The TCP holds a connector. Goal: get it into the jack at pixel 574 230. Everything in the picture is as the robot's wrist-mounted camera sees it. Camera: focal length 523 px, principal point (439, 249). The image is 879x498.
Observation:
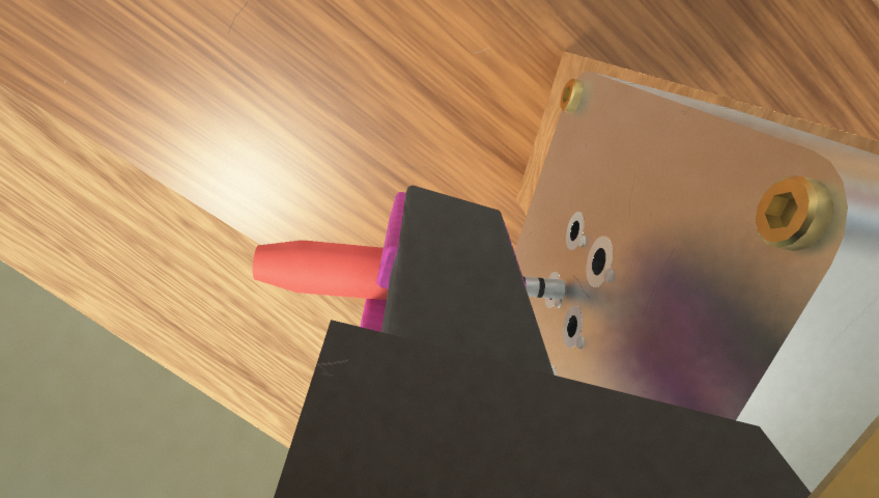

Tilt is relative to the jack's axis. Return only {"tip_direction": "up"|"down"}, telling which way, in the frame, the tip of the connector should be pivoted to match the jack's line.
{"tip_direction": "down"}

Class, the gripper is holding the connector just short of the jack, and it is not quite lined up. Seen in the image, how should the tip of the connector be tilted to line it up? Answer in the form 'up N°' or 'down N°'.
down 5°

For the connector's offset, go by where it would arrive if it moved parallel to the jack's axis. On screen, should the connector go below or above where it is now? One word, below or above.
above

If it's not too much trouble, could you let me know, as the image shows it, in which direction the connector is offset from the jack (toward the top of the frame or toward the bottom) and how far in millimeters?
Toward the bottom of the frame, 10.8 mm

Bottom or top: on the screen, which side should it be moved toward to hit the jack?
top

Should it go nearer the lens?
No

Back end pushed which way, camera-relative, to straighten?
Toward the camera.

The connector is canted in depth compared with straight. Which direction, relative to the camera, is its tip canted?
Toward the camera
